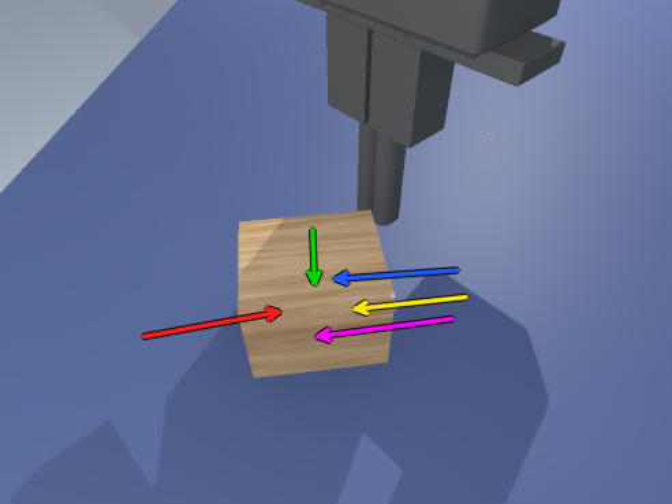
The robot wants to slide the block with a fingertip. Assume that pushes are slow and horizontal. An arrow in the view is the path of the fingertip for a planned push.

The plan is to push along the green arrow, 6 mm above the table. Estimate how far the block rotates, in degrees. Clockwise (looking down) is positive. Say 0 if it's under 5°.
0
